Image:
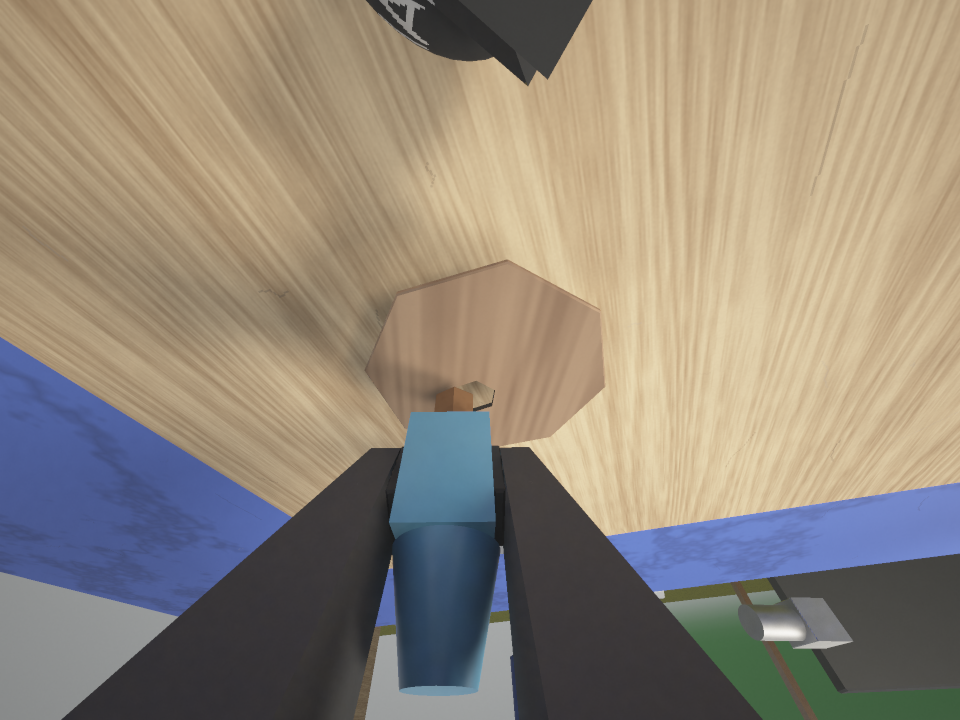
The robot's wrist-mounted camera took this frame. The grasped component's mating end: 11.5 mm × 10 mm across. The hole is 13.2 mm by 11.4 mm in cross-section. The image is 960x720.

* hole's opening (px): (473, 397)
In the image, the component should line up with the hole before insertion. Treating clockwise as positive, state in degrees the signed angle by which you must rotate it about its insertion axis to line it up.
+5.7°
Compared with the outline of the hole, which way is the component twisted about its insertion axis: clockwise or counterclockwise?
It's twisted counterclockwise.
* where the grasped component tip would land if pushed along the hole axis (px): (455, 393)
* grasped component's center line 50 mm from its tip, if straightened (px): (441, 638)
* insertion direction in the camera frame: [-0.01, -0.63, 0.78]
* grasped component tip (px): (455, 400)
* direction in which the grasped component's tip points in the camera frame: [-0.01, -0.63, 0.78]
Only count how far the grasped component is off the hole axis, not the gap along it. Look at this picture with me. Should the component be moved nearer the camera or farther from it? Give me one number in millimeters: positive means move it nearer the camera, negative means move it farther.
-1 mm
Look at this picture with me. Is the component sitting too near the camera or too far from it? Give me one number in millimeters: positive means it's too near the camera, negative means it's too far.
+1 mm
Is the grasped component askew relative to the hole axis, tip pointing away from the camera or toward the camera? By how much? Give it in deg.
0.0°
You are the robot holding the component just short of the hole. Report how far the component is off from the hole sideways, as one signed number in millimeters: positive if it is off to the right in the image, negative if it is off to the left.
-5 mm
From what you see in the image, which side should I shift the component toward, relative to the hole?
The right
